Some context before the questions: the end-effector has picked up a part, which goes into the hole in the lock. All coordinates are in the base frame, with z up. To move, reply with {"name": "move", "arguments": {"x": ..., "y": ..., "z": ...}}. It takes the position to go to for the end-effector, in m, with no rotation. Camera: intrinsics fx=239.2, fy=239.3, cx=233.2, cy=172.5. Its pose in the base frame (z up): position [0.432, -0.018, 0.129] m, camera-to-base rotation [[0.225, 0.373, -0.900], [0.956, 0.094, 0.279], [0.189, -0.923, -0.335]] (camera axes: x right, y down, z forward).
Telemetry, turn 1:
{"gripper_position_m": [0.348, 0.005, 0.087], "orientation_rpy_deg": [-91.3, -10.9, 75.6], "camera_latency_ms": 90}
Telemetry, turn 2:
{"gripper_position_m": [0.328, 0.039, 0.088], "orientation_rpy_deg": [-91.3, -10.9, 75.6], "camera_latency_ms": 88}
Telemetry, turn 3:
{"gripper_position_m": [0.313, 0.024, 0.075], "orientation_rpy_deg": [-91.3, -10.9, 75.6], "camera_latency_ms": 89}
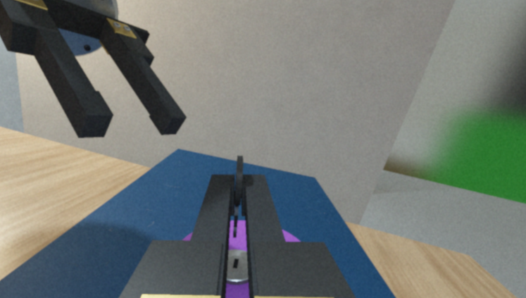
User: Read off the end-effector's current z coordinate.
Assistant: 0.075 m

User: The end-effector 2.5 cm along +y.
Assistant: {"name": "move", "arguments": {"x": 0.313, "y": 0.049, "z": 0.075}}

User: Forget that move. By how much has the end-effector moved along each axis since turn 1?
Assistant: [-0.035, 0.019, -0.012]

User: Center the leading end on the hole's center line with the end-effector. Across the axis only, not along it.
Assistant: {"name": "move", "arguments": {"x": 0.326, "y": 0.022, "z": 0.075}}
